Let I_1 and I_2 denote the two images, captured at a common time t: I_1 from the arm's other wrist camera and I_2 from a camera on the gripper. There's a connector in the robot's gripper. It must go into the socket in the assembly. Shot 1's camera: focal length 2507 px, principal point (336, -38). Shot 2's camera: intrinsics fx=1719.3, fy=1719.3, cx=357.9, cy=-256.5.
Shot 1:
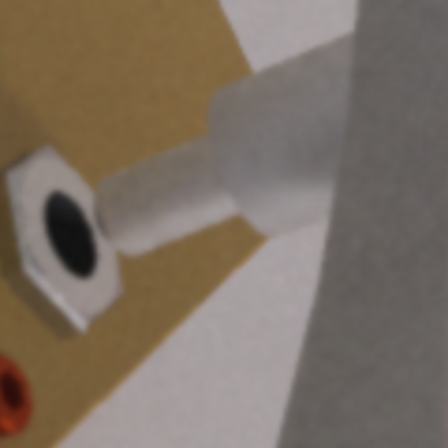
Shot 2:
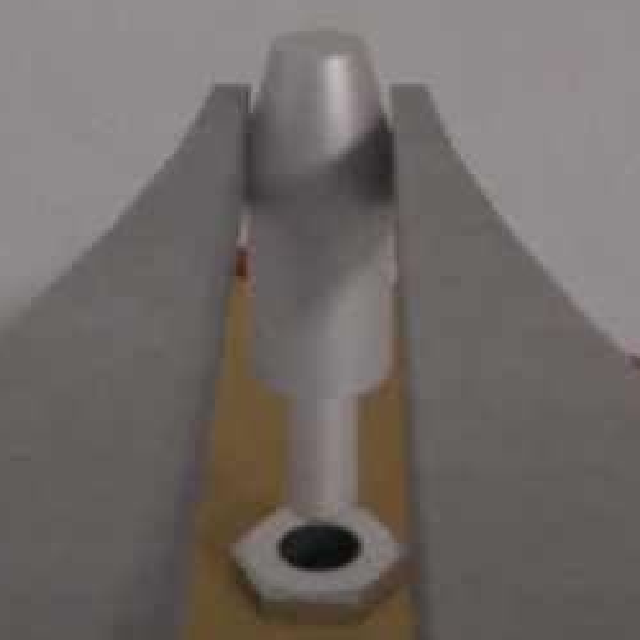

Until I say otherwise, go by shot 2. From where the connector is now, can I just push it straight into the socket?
Yes. It's lined up and straight, so slide it straight in.
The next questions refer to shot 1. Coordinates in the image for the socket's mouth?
(70, 235)
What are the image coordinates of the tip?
(110, 220)
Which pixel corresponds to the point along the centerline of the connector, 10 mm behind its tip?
(238, 167)
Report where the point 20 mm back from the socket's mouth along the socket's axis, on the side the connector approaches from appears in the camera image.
(329, 127)
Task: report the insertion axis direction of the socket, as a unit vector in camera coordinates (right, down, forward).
[-0.86, 0.38, 0.35]
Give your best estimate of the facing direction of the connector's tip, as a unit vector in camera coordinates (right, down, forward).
[-0.86, 0.37, 0.36]
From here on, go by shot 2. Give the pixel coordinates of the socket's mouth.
(319, 547)
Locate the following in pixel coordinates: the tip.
(319, 507)
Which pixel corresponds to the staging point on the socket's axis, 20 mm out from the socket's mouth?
(319, 286)
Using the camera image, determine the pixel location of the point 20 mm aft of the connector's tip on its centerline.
(319, 244)
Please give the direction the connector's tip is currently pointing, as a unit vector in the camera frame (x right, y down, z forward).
[0.00, 0.99, 0.13]
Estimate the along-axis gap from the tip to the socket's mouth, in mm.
3
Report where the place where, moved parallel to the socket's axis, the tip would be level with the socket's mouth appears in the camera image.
(319, 548)
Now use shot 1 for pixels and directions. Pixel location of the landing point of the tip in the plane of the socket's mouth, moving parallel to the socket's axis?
(70, 236)
